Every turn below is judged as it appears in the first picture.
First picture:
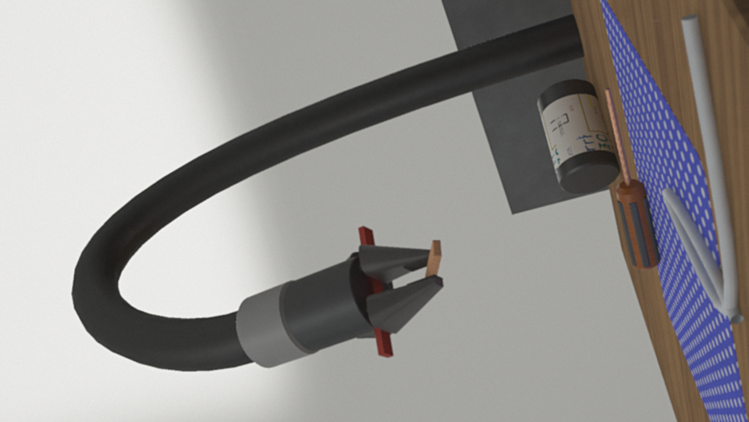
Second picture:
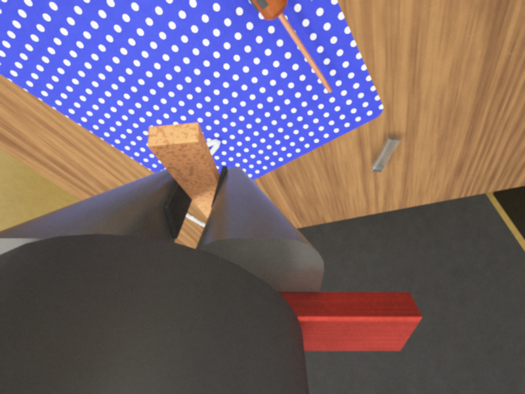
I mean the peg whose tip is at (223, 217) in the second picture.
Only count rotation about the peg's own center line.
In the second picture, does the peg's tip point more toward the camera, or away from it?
away
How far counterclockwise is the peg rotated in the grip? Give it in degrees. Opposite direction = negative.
-6
